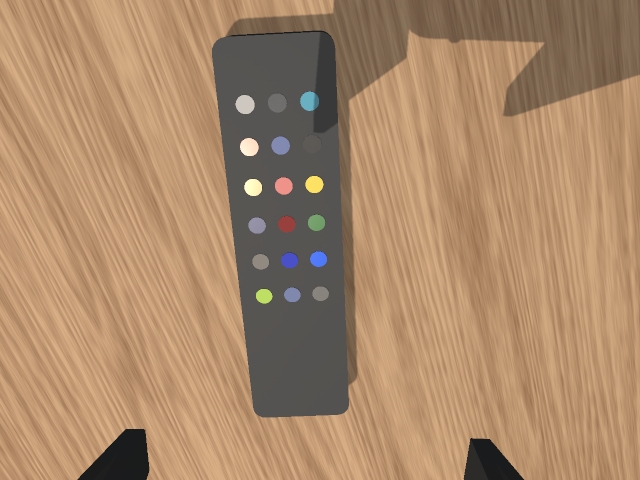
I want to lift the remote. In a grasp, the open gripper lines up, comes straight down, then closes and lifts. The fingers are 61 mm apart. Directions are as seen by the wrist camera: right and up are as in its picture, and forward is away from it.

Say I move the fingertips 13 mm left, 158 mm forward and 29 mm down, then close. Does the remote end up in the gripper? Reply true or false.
true
